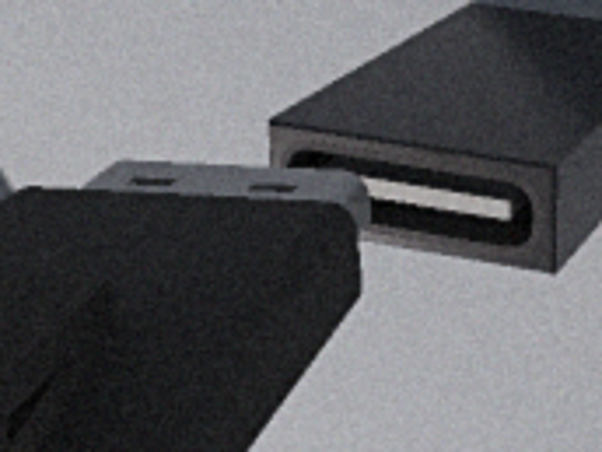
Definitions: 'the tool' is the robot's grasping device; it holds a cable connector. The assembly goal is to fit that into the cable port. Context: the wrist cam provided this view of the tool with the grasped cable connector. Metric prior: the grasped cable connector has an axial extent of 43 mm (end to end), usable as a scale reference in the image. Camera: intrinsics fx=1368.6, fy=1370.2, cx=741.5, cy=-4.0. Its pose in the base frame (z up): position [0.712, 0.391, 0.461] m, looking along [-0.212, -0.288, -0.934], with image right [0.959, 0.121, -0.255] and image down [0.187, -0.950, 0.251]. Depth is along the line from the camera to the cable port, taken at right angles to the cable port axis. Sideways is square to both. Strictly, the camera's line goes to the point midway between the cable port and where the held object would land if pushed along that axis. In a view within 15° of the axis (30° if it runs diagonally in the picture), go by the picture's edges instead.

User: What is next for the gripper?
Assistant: Tilt the cable connector's rear end 7° up in the image and 5° away from the camera, pivoting on its tip. Twist it 3° clockwise, as seen from its rear end. Shift the cable connector 9.3 mm down in the image and 8.4 mm toward the camera. Then slide it straight in.

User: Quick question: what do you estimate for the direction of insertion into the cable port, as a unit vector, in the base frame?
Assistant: [0.00, 0.00, -1.00]

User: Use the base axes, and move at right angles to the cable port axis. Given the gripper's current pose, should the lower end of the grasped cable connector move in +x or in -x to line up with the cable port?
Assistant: +x

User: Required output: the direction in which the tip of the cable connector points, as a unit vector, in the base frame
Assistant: [-0.15, 0.03, -0.99]
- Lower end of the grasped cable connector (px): [238, 195]
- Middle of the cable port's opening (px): [407, 197]
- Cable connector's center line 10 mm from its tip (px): [183, 248]
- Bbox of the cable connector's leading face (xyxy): [107, 159, 371, 231]
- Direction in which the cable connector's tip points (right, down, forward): [0.11, -0.31, 0.95]
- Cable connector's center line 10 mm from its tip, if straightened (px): [166, 241]
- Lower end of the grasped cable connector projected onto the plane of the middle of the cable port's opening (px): [290, 161]
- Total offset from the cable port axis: 12.5 mm
